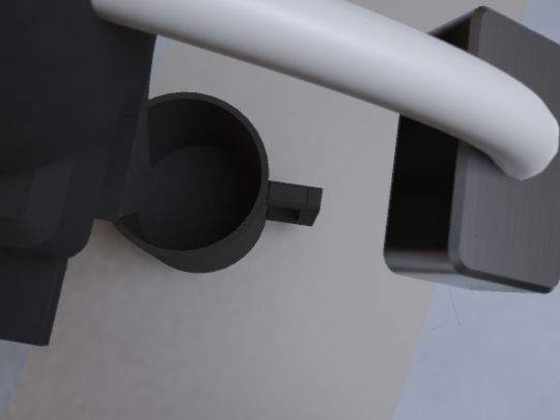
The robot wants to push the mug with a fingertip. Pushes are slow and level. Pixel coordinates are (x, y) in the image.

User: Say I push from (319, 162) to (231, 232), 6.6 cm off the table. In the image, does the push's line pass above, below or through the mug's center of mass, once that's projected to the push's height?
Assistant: Below it

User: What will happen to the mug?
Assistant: It slides, and turns clockwise by about 35° (seen from above).
